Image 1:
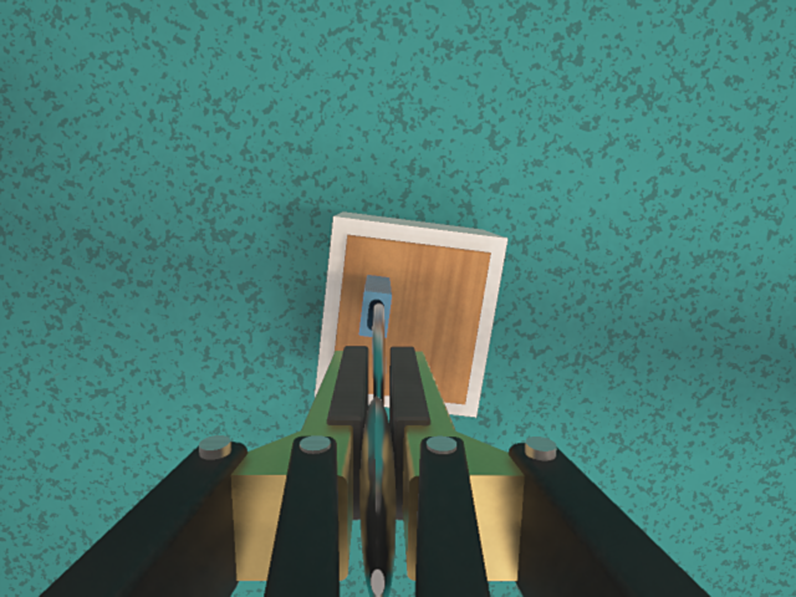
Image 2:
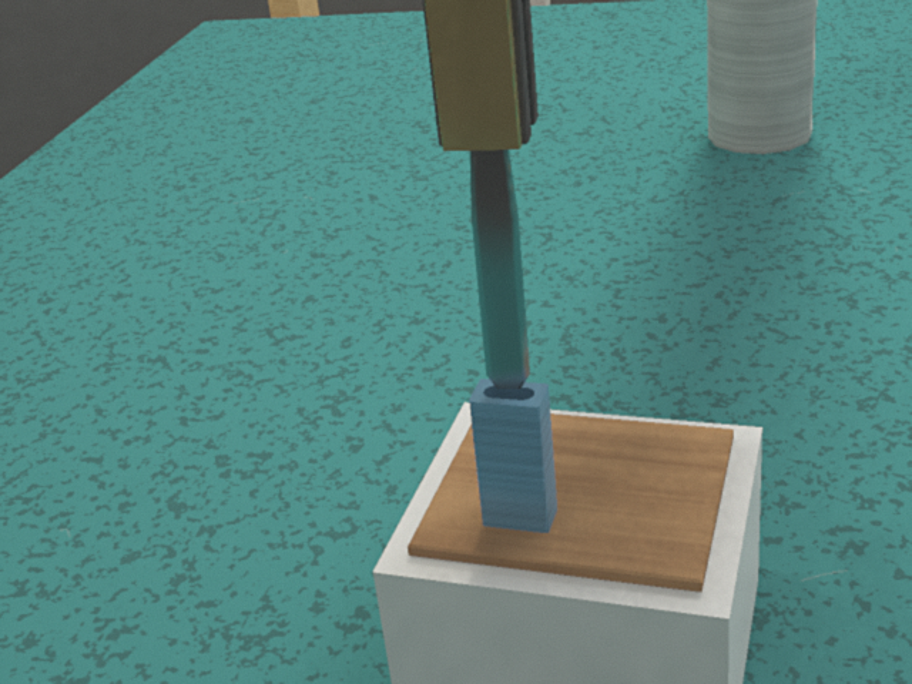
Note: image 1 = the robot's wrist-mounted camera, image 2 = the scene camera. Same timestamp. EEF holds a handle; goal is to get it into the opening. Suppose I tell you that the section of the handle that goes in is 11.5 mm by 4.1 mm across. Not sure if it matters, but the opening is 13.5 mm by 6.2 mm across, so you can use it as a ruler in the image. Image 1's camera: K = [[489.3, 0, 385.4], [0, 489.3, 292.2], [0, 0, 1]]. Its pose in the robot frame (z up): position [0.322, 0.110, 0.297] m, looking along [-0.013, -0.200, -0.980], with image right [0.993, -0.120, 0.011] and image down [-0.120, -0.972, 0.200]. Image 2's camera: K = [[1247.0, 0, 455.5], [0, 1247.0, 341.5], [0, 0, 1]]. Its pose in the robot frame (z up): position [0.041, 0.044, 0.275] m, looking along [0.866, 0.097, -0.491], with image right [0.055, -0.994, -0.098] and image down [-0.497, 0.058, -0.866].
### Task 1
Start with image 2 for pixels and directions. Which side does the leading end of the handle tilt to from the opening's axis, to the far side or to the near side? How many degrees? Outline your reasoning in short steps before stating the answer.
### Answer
If it were straight, the handle would be seen about 58° from end-on
It's seen about 58° from end-on
Its tail end leans 58 - 58 = 0°
So: 0°
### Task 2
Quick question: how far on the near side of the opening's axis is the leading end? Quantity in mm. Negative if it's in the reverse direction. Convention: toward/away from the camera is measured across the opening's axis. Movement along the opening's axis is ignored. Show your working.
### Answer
Image 2: leading end at [509, 386], opening at [508, 392]
Image 1: leading end at [379, 315], opening at [375, 315]
Let g be the gap along the axis, d the offset away from image 2's camera, and s the offset to the right in image 2
s ≈ 0.2 mm
In image 2 it looks 1.6 mm out along the axis: 0.85 g + 0.53 d = 1.6
In image 1 it looks 1.6 mm across the axis (right is positive): 0.97 d + 0.23 s = 1.6
Solving: g = 0.9 mm, d = 1.6 mm
So: -1.6
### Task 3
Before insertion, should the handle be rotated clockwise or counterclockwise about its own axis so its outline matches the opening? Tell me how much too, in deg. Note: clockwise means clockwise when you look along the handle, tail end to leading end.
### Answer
9° clockwise
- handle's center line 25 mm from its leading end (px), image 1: [379, 333]
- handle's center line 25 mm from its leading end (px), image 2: [502, 301]
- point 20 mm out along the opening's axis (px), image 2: [502, 325]
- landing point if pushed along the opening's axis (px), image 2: [509, 389]
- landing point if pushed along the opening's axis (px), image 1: [379, 314]
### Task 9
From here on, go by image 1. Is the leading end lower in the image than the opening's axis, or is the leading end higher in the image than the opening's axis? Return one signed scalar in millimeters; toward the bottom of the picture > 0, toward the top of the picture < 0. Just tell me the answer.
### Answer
-0.1
